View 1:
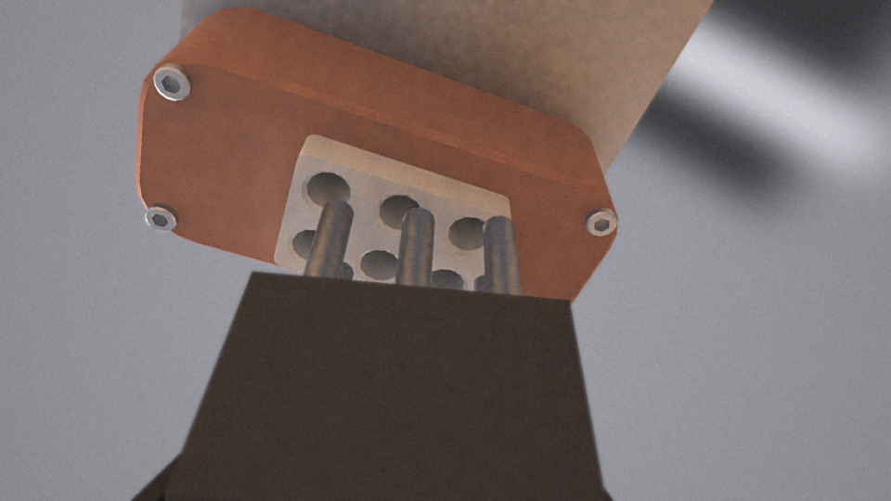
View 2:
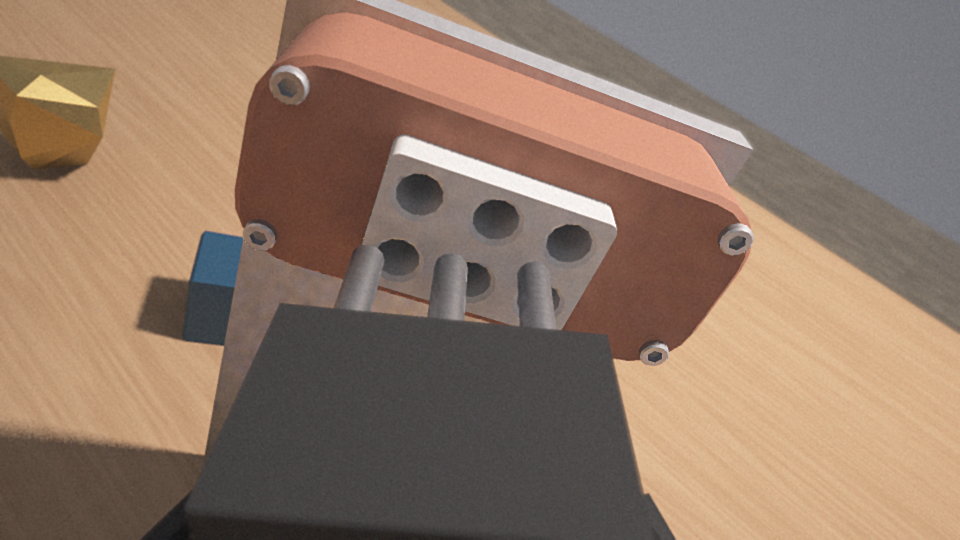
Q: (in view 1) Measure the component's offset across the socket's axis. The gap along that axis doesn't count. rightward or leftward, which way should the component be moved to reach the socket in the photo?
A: leftward
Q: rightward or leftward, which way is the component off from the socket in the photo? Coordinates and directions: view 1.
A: rightward
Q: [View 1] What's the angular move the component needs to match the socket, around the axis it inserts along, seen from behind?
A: 14 degrees clockwise
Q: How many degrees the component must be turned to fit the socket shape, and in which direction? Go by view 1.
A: 14° clockwise
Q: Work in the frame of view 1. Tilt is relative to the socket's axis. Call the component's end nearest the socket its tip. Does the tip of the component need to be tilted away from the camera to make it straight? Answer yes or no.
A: yes
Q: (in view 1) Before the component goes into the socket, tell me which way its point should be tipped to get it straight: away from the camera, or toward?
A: Away
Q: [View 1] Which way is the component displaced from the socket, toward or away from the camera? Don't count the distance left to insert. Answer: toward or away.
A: toward
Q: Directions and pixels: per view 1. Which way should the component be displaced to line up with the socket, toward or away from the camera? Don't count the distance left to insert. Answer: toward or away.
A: away
